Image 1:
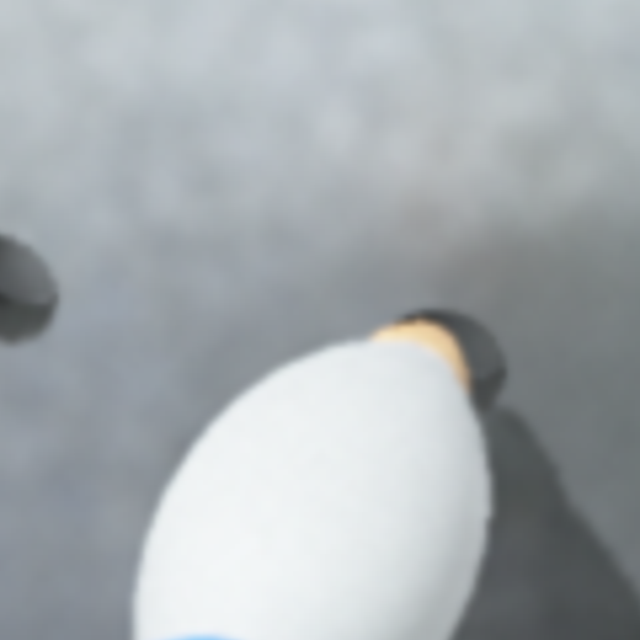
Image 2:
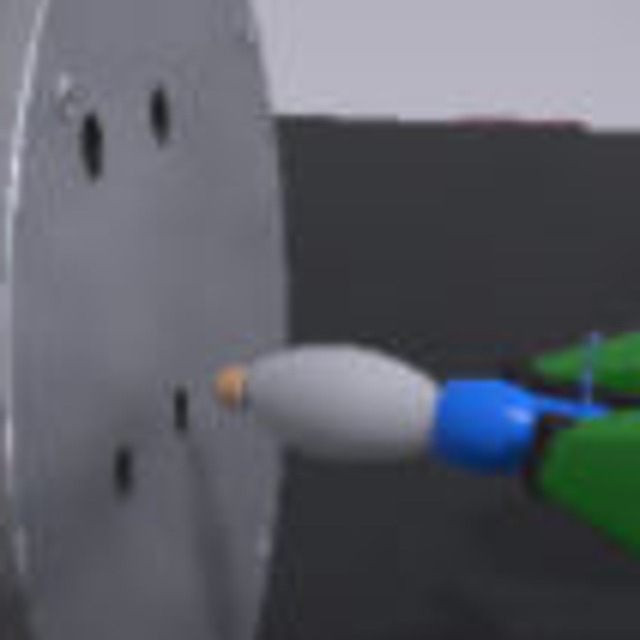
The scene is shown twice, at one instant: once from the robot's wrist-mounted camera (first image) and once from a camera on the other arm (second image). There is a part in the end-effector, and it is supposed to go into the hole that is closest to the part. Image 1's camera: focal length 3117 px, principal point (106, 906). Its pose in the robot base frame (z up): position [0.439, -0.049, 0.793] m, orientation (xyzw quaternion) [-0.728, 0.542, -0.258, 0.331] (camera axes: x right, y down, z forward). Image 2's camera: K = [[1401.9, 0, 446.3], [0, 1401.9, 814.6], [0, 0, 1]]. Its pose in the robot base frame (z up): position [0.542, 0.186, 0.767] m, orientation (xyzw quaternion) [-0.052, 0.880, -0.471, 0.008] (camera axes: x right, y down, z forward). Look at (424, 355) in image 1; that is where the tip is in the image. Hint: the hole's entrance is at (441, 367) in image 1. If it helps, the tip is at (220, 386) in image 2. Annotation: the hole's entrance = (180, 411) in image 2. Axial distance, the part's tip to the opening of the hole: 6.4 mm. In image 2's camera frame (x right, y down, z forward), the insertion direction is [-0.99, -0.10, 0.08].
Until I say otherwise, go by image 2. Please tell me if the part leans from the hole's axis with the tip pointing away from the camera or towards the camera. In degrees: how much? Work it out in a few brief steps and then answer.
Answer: If it were straight, the part would be seen about 75° from end-on
It's seen about 73° from end-on
Its tail end leans 75 - 73 = 2° towards the camera, so its tip points away from the camera
Answer: 2 deg away
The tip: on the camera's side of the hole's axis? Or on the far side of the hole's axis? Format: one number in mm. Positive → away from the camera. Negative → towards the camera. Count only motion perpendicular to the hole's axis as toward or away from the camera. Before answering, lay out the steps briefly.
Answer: Image 2: tip at (220, 386), hole at (180, 411)
Image 1: tip at (424, 355), hole at (441, 367)
Let g be the gap along the axis, d the offset away from image 2's camera, and s the offset downward in image 2
s ≈ -4.2 mm
In image 2 it looks 5.8 mm out along the axis: 0.96 g + 0.28 d = 5.8
In image 1 it looks -1.2 mm across the axis (right is positive): 1.0 d - 0.02 s = -1.2
Solving: g = 6.4 mm, d = -1.3 mm
Answer: -1.3
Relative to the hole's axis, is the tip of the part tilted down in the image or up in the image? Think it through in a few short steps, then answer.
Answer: Tip at (220, 386)
30 mm back along its center line: (411, 415)
If it were straight, that would be at (413, 400)
The difference has a component of 15.2 px down in the image
At about 6.88 px/mm, that's 15.2 / 6.88 = 2.2 mm
Its tail end leans asin(2.2 / 30) = 4° that way, so its tip points up in the image
Answer: Up
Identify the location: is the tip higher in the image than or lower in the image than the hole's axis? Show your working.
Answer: Tip at (220, 386), hole at (180, 411)
Gap along the axis ≈ 6.4 mm
Pushed straight in, it lands at (179, 382)
Its miss has a component of 28.1 px up in the image
Scale that way ≈ 6.74 px/mm
Offset = 28.1 / 6.74 = 4.2 mm
Answer: Higher
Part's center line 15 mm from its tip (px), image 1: (343, 501)
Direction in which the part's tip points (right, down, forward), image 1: [0.36, -0.64, 0.68]
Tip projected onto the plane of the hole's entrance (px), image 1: (449, 302)
